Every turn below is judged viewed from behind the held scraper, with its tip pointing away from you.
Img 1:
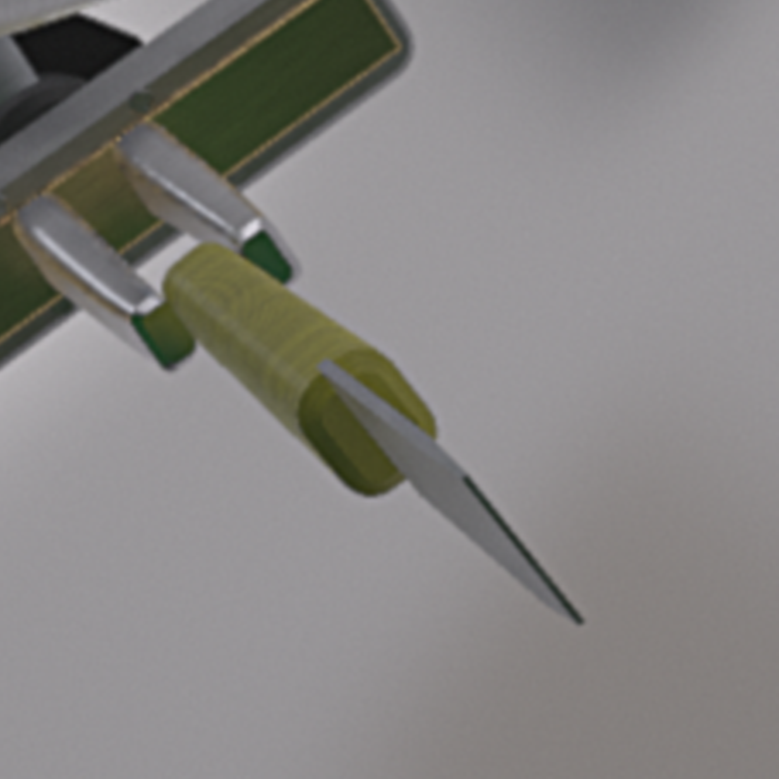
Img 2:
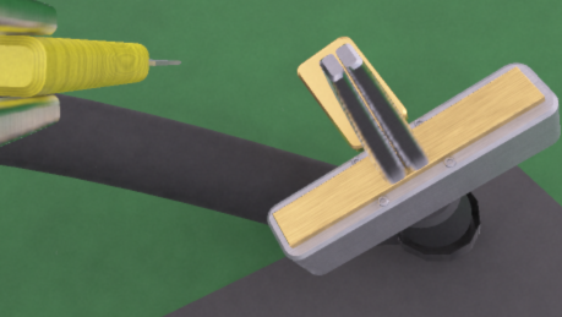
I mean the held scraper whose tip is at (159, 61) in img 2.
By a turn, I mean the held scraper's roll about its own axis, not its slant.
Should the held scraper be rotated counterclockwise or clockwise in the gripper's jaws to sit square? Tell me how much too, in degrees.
4° counterclockwise
